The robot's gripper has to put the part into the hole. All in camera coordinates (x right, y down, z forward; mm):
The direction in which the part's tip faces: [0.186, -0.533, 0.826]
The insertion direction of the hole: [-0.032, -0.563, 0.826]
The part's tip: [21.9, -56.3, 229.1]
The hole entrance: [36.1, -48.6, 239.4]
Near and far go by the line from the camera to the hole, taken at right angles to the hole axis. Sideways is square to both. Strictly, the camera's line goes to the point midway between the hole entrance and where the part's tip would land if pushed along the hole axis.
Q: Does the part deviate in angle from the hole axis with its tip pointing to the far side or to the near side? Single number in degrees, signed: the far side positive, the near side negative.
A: 6
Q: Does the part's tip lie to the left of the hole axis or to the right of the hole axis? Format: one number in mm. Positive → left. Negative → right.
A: 8.6
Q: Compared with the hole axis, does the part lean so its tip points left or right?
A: Right
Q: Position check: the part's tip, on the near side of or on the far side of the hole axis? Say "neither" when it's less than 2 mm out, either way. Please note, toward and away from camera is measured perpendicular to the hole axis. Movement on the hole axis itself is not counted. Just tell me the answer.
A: Near side
